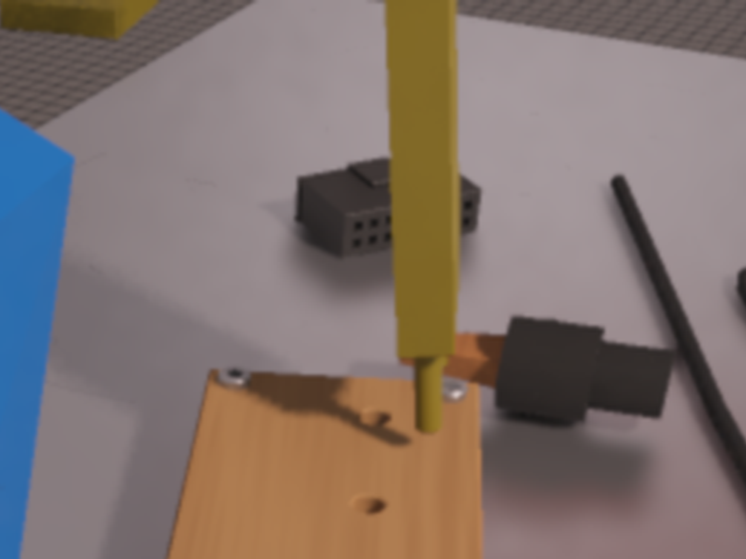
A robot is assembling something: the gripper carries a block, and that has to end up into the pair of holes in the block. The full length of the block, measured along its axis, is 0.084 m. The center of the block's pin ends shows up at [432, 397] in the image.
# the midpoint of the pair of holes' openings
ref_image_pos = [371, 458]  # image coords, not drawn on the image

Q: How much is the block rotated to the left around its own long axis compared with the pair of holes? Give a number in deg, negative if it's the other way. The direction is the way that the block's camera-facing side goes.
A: 2

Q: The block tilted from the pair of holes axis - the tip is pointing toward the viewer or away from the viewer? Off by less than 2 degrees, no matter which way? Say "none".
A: toward

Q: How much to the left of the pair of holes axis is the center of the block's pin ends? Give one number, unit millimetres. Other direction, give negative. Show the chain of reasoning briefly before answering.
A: Tip at [432, 397], pair of holes at [371, 458]
Gap along the axis ≈ 3.3 mm
Pushed straight in, it lands at [430, 412]
Its miss has a component of 52.5 px to the right
Scale that way ≈ 5.63 px/mm
Offset = 52.5 / 5.63 = 9.3 mm
Final answer: -9.3

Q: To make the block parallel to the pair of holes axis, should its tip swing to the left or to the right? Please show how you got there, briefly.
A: Tip at [432, 397]
50 mm back along its center line: [425, 117]
If it were straight, that would be at [466, 127]
The difference has a component of 41.5 px to the left
At about 6.2 px/mm, that's 41.5 / 6.2 = 6.7 mm
Its top leans asin(6.7 / 50) = 8° that way, so its tip points to the right
Final answer: left

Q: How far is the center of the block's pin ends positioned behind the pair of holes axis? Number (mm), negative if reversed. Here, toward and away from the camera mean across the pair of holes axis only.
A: 17.4

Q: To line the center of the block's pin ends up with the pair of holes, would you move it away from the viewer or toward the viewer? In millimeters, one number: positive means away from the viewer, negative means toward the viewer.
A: -17.4

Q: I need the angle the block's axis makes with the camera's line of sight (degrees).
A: 67

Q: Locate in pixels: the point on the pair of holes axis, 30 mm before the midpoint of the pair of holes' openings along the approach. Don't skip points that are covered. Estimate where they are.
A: [387, 303]

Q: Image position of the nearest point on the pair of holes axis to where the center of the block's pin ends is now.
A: [373, 442]

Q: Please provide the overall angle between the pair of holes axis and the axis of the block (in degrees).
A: 10
